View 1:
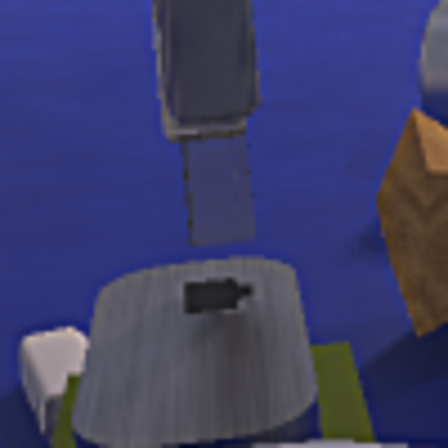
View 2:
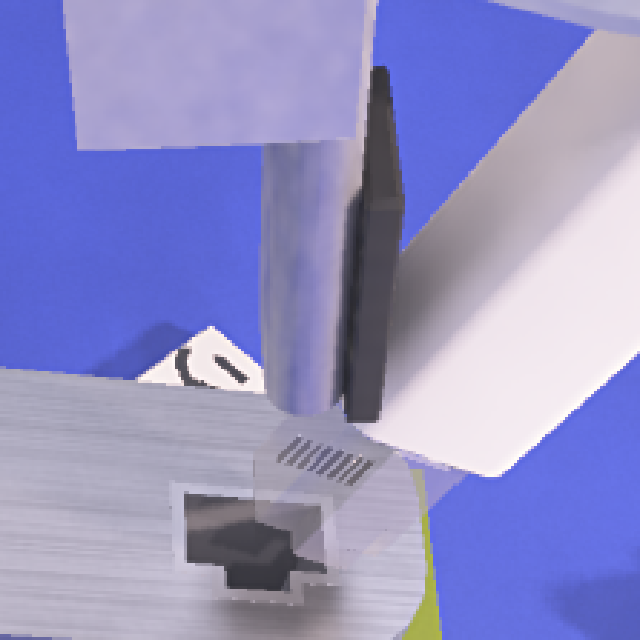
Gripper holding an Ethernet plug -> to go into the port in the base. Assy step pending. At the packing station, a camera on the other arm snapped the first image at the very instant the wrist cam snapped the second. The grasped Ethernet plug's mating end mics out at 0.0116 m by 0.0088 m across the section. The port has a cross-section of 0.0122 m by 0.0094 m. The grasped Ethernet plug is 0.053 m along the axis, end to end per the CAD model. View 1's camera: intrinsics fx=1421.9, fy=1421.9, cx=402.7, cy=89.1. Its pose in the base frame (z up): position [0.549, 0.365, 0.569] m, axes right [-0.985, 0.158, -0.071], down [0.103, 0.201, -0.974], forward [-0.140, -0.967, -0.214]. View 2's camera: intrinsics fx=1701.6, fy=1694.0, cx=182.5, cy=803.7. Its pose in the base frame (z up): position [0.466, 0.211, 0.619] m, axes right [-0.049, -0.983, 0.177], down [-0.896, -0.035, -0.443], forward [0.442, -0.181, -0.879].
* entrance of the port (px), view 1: (210, 295)
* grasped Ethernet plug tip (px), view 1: (216, 244)
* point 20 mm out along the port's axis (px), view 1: (195, 154)
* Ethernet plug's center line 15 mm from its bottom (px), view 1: (206, 136)
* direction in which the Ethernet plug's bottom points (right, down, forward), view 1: [0.10, 0.99, -0.09]
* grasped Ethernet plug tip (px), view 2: (312, 508)
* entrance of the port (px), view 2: (254, 533)
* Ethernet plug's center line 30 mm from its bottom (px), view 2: (544, 274)
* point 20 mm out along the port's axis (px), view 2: (311, 379)
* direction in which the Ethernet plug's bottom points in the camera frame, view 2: [-0.47, 0.40, 0.79]
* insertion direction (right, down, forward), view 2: [-0.18, 0.44, 0.88]
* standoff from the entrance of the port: 6.1 mm
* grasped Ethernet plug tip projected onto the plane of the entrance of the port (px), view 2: (295, 550)
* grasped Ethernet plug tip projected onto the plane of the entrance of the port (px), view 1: (220, 286)
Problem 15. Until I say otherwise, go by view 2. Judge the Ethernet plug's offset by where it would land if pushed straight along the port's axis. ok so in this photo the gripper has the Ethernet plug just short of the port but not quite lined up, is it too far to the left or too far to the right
too far to the right
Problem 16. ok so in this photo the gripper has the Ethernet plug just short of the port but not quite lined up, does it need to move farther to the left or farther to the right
farther to the left
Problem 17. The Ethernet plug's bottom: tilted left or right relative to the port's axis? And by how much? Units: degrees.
left, 17°
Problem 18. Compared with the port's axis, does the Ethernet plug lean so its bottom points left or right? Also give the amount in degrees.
left, 17°
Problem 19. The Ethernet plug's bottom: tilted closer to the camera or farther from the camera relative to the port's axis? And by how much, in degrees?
closer, 6°
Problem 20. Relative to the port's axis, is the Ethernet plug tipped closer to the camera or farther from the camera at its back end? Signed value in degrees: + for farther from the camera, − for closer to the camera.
+6
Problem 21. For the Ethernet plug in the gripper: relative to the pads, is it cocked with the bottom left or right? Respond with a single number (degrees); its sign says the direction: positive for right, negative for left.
-30
